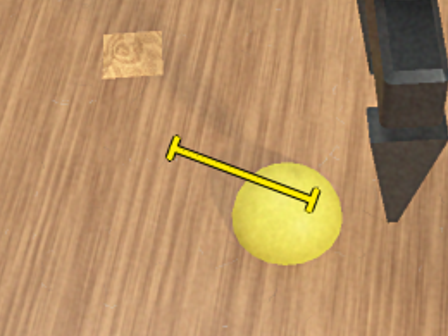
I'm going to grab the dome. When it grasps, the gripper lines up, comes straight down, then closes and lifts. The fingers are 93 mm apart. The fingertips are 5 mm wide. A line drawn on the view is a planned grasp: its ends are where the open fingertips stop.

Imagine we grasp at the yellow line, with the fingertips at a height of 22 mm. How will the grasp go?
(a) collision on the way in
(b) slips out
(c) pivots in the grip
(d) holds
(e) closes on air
a
